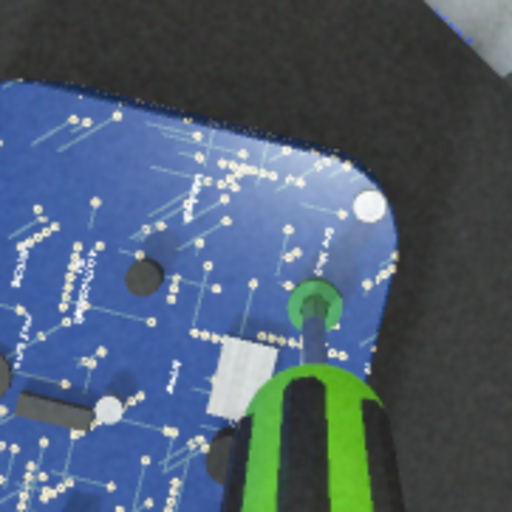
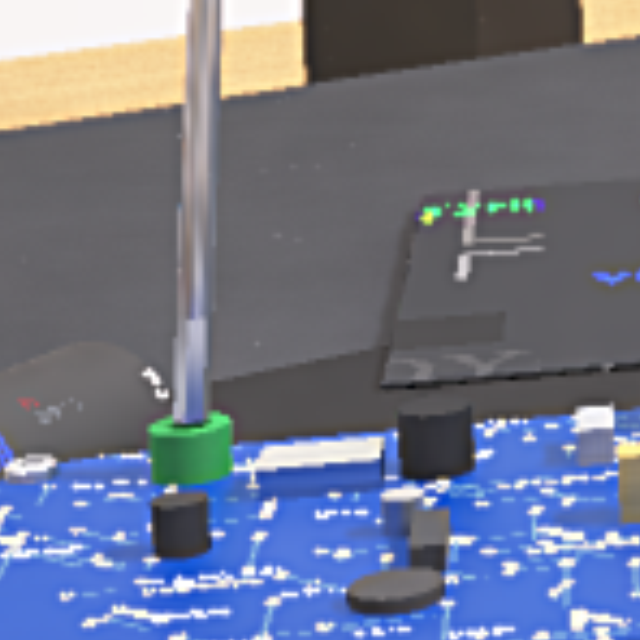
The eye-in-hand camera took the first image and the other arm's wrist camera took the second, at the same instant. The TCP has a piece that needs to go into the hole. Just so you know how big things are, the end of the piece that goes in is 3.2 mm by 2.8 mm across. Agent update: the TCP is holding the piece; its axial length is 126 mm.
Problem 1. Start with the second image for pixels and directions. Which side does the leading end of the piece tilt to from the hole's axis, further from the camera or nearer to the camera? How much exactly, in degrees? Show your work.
If it were straight, the piece would be seen about 75° from end-on
It's seen about 77° from end-on
Its tail end leans 77 - 75 = 2° further from the camera, so its leading end points nearer to the camera
Answer: nearer, 2°
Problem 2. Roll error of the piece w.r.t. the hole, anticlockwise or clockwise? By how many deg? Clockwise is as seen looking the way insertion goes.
Hard to tell from this view: probably between 1° anticlockwise and 29° anticlockwise. I'd look again from closer, or from another side.
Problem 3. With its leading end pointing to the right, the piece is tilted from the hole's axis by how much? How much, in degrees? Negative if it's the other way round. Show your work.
Leading end at [191, 421]
30 mm back along its center line: [201, 103]
If it were straight, that would be at [173, 106]
The difference has a component of 28.8 px to the right
At about 11.34 px/mm, that's 28.8 / 11.34 = 2.5 mm
Its tail end leans asin(2.5 / 30) = 5° that way, so its leading end points to the left
Answer: -5
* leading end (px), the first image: [313, 309]
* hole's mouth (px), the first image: [314, 308]
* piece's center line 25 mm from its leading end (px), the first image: [314, 359]
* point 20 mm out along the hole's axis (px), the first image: [311, 332]
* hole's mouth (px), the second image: [189, 424]
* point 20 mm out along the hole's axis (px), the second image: [177, 214]
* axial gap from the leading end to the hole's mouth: 0.3 mm
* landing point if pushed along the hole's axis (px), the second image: [191, 424]
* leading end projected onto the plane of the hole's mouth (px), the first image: [313, 309]
